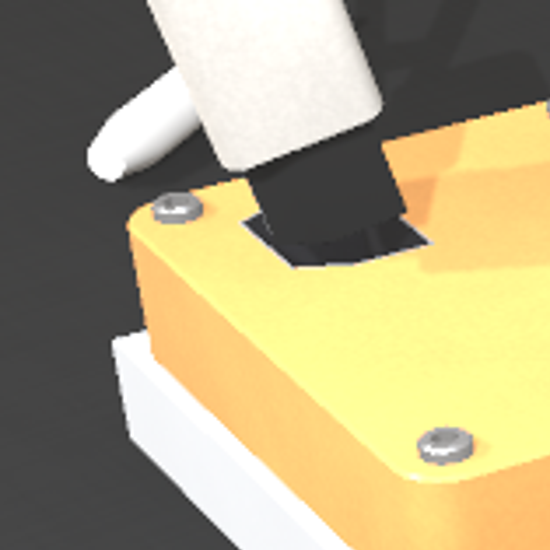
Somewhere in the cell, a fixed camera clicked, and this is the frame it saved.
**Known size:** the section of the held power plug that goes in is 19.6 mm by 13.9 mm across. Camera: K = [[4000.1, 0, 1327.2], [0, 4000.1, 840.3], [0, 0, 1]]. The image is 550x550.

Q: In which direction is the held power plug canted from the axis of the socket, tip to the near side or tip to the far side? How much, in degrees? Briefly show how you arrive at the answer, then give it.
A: If it were straight, the held power plug would be seen about 67° from end-on
It's seen about 53° from end-on
Its tail end leans 67 - 53 = 14° to the near side, so its tip points to the far side
=> 14° to the far side

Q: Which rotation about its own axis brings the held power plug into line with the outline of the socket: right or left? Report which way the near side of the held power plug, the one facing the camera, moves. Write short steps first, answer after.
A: Across its tip, its midline runs from x=260, y=211 to x=383, y=162
Matched to the socket, that would run from x=265, y=217 to x=378, y=155
So it's rolled about 11° left
=> right

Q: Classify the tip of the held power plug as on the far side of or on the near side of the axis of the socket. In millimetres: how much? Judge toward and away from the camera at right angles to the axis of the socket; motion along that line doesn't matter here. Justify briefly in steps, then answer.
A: Tip at x=322, y=186, socket at x=330, y=228
Gap along the axis ≈ 4.9 mm
Pushed straight in, it lands at x=328, y=228
Its miss has a component of 0.0 px to the near side
Scale that way ≈ 3.77 px/mm
Offset = 0.0 / 3.77 = 0.0 mm
=> 0.0 mm
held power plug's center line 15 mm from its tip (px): x=275, y=77
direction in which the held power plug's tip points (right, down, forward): [0.13, 0.63, 0.76]
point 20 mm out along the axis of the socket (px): x=302, y=52
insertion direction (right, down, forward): [0.01, 0.84, 0.55]
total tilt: 19°
